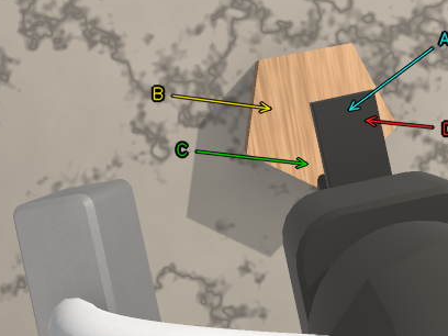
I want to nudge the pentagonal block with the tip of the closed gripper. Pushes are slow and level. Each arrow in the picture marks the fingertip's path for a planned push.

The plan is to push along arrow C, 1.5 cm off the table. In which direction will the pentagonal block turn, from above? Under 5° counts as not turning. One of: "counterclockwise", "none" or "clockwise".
counterclockwise
